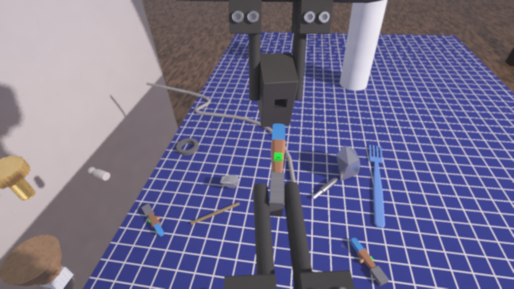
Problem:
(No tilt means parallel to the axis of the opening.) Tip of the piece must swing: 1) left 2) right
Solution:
1
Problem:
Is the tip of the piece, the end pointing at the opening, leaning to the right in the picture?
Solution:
Yes
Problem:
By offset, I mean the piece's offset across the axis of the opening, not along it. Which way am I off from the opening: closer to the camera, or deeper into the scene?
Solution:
Closer to the camera.
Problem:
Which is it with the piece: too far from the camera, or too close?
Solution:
Too close to the camera, 2 mm.
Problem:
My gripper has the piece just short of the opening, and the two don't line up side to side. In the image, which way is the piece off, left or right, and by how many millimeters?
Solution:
Left, 4 mm
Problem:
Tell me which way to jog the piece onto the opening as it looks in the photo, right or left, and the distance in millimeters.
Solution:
Right, 4 millimeters
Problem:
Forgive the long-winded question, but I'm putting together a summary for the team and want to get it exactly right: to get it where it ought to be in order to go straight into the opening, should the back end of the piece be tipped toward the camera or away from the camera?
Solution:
Away
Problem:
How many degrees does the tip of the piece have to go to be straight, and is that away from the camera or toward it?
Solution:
15°, toward the camera
